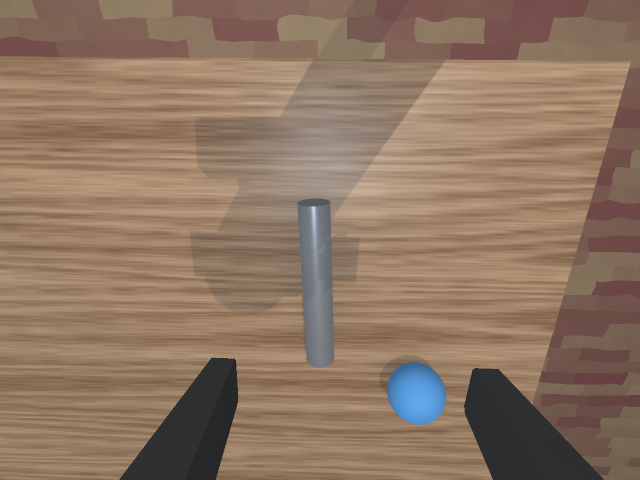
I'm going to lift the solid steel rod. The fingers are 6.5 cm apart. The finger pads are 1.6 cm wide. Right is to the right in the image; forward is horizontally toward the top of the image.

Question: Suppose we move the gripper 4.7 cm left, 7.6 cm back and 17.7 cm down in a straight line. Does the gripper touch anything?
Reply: Yes
